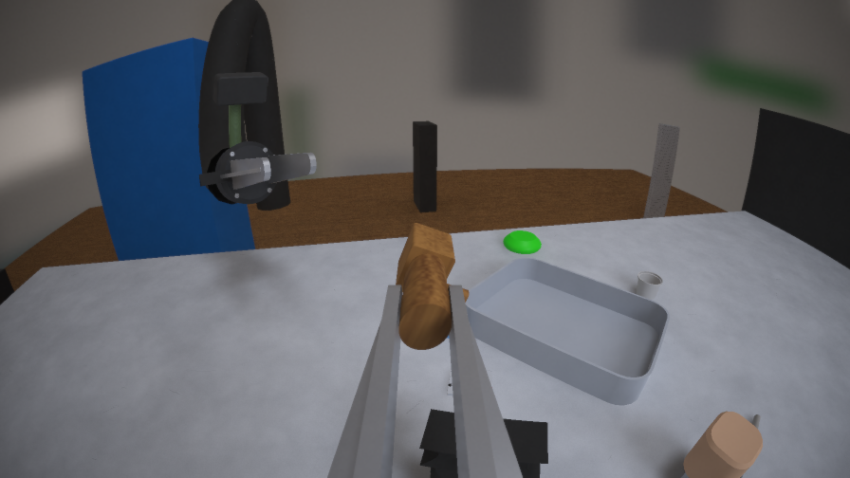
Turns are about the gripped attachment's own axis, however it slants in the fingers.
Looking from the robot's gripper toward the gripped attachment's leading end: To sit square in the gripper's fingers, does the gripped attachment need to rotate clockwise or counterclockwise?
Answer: Counterclockwise

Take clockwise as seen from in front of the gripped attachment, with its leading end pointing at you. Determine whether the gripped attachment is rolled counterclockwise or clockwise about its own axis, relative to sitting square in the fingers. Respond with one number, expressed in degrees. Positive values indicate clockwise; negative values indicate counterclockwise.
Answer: -21

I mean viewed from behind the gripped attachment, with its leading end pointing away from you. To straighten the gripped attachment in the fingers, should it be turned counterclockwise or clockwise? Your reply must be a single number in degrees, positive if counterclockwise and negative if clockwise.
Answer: 21
